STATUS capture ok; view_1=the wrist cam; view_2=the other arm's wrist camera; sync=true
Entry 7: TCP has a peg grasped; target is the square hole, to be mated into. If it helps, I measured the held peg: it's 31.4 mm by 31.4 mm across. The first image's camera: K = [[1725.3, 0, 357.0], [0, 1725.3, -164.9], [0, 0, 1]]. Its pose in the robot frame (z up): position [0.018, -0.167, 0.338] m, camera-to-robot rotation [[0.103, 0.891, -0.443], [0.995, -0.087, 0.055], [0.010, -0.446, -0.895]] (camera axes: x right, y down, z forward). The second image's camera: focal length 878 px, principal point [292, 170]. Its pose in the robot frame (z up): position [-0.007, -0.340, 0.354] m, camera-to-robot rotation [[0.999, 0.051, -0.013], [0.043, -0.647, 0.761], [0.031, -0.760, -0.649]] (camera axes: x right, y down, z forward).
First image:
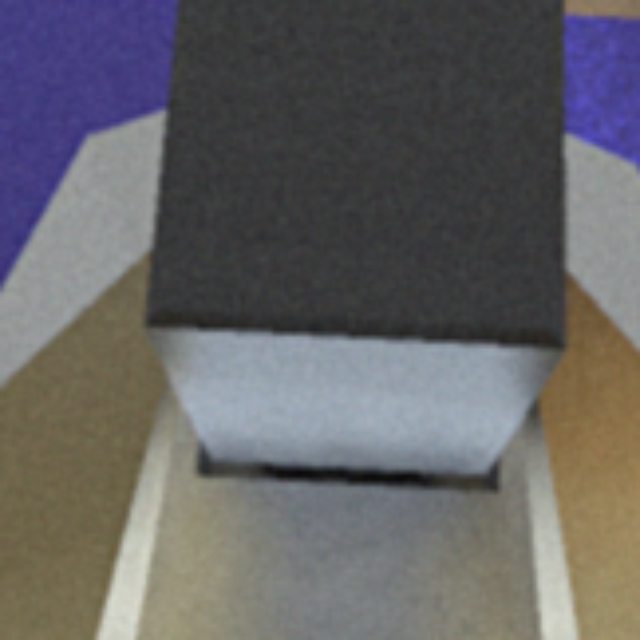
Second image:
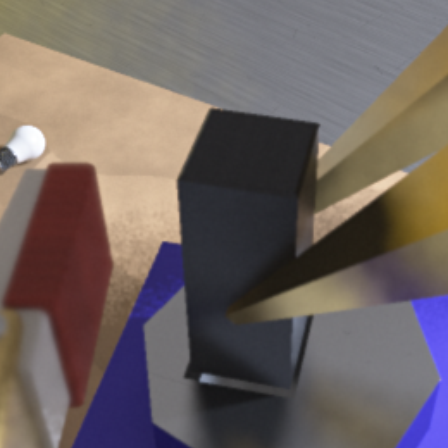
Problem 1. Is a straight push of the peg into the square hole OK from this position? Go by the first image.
Yes. It's lined up and straight, so push it straight in.
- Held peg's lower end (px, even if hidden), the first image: [355, 329]
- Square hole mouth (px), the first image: [354, 328]
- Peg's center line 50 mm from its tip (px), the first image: [360, 227]
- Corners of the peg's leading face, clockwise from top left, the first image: [243, 203], [478, 215], [474, 464], [224, 450]
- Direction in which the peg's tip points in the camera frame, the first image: [-0.01, 0.45, 0.89]
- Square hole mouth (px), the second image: [251, 343]
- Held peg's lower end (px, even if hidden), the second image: [251, 343]
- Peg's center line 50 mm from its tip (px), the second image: [251, 232]
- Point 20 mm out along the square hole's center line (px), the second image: [251, 302]
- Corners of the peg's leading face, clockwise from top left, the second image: [219, 302], [304, 316], [286, 388], [195, 371]
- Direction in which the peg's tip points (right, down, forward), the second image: [-0.03, 0.76, 0.65]
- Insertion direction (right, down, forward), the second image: [-0.03, 0.76, 0.65]
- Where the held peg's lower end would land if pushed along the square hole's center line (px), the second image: [251, 343]
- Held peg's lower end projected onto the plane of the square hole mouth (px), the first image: [355, 329]
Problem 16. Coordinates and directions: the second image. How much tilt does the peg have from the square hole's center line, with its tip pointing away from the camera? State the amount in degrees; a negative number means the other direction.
0
